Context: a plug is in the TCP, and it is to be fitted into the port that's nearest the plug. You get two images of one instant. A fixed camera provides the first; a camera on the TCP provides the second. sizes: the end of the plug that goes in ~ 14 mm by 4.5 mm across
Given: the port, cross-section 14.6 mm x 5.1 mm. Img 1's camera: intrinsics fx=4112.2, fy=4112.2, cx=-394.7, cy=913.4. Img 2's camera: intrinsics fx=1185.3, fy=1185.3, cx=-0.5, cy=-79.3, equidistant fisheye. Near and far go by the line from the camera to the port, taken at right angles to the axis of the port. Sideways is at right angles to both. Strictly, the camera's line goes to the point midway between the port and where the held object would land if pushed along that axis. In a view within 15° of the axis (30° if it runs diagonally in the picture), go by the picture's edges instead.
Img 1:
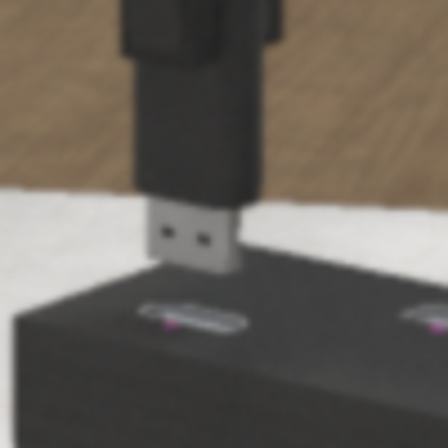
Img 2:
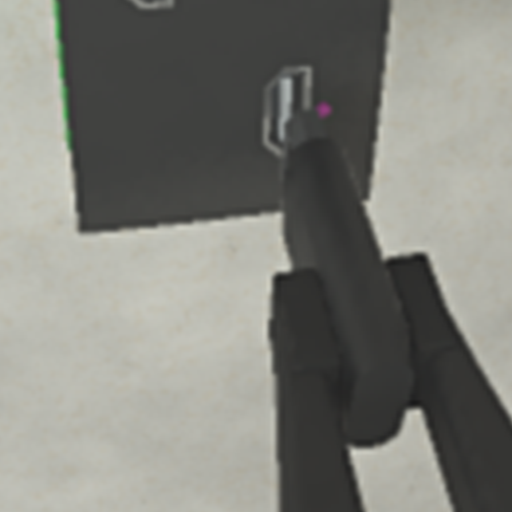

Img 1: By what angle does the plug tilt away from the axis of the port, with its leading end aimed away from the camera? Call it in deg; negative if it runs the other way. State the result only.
0

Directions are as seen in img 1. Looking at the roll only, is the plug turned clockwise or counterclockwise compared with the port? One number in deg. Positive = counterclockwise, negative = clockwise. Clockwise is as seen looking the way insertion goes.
0
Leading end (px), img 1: (196, 263)
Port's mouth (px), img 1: (196, 316)
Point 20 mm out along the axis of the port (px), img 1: (197, 169)
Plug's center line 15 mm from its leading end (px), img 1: (197, 151)
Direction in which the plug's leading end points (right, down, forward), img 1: [0.05, 0.91, 0.42]
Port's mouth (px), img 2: (286, 112)
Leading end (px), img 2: (297, 146)
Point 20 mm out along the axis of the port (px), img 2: (317, 208)
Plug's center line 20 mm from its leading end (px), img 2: (330, 248)
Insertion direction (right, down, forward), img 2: [-0.02, -0.50, 0.87]
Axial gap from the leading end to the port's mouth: 7.3 mm
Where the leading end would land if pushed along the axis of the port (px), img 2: (286, 113)
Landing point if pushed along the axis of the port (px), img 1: (196, 316)
